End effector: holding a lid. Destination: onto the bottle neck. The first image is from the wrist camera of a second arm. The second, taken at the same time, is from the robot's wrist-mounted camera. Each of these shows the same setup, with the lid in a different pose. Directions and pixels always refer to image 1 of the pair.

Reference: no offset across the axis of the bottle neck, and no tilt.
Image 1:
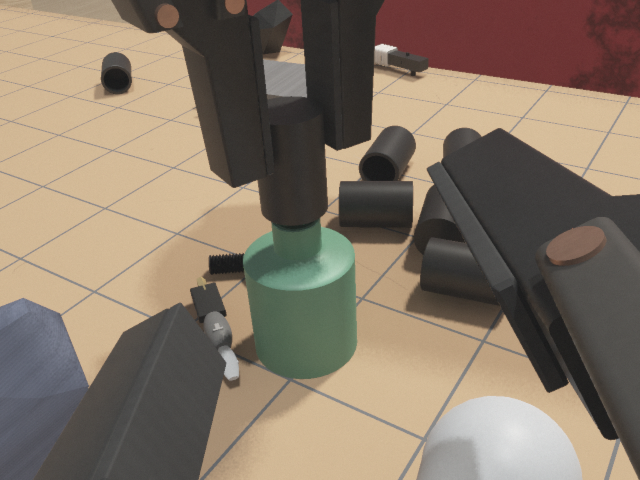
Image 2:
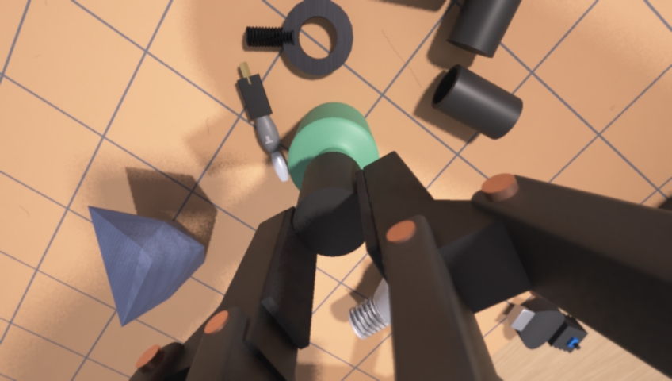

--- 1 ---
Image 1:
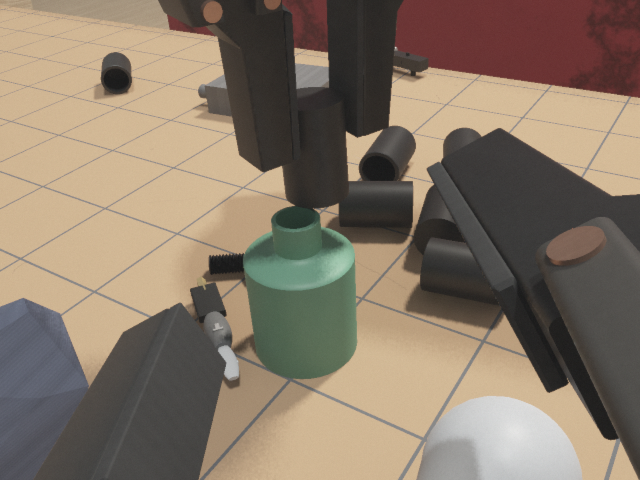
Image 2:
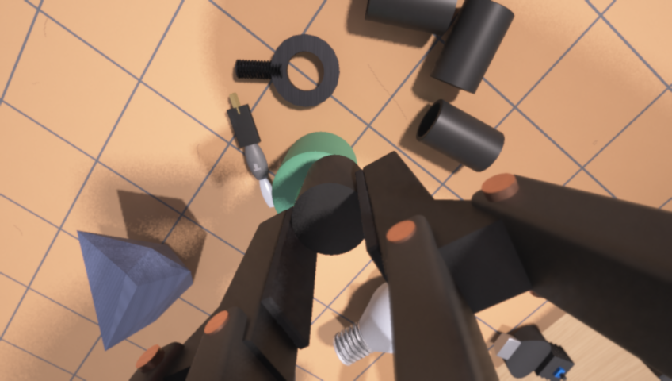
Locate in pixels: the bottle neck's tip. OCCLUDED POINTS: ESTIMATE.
(295, 217)

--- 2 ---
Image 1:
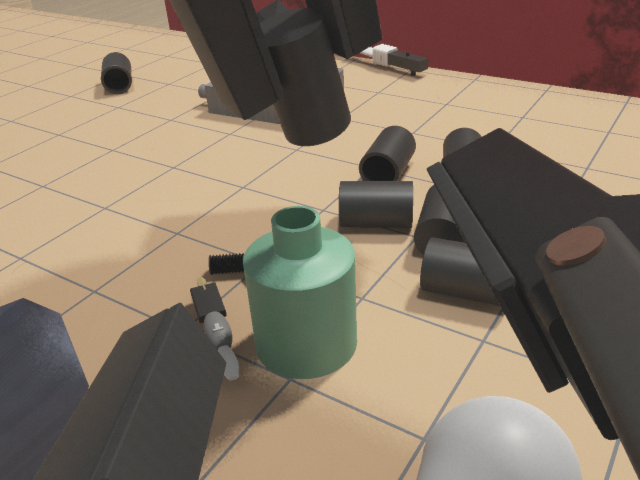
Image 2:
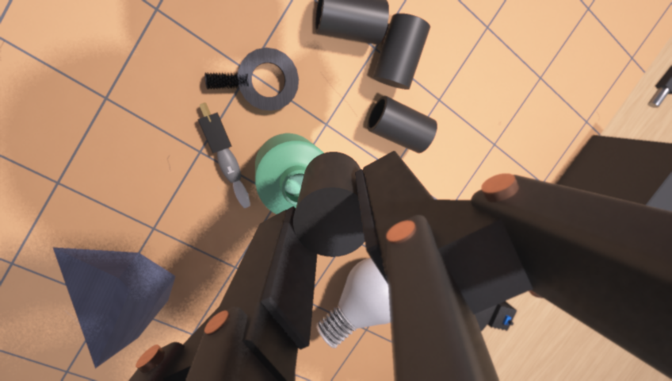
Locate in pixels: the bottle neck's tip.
(295, 217)
